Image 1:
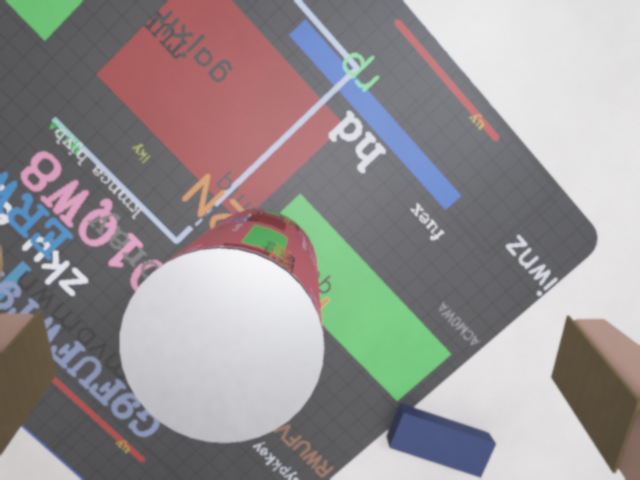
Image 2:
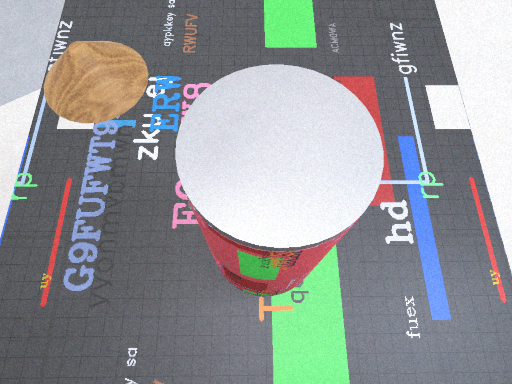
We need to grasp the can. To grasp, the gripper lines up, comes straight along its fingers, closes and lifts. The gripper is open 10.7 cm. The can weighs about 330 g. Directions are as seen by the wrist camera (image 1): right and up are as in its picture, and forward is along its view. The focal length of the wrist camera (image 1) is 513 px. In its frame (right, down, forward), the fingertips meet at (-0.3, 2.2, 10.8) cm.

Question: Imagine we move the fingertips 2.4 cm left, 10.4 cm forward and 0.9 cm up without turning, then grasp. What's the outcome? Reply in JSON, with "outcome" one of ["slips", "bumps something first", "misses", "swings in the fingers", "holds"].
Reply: {"outcome": "holds"}

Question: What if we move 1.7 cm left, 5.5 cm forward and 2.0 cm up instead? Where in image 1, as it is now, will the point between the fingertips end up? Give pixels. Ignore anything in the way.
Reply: (257, 246)

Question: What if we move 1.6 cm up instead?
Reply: (306, 268)

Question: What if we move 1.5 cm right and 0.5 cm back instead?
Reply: (381, 350)

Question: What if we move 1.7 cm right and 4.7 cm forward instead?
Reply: (368, 313)
